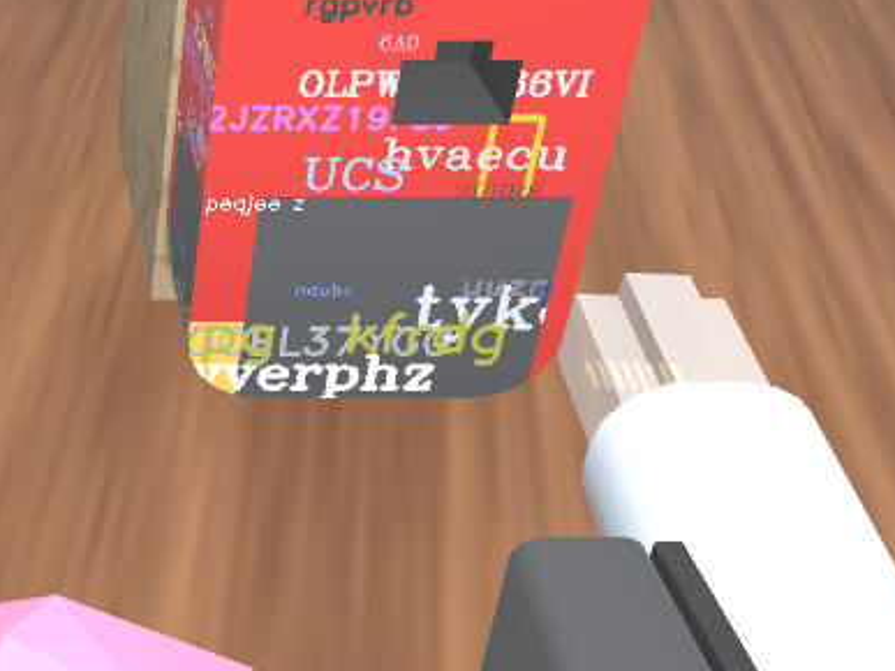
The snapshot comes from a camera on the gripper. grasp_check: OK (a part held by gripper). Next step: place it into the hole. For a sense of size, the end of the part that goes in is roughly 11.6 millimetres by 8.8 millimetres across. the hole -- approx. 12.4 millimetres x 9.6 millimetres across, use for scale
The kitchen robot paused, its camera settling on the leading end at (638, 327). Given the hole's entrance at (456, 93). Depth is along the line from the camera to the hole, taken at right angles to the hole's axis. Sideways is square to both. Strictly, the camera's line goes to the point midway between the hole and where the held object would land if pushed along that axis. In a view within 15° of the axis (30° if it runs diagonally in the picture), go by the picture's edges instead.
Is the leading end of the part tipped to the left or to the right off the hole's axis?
Right
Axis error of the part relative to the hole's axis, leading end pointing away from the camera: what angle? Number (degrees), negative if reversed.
-1
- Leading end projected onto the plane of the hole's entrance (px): (486, 87)
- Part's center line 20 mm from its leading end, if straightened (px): (738, 485)
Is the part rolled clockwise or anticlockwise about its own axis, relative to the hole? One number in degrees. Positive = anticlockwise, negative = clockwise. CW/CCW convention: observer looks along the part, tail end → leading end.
0
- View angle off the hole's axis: 31°
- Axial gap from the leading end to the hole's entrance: 43.7 mm
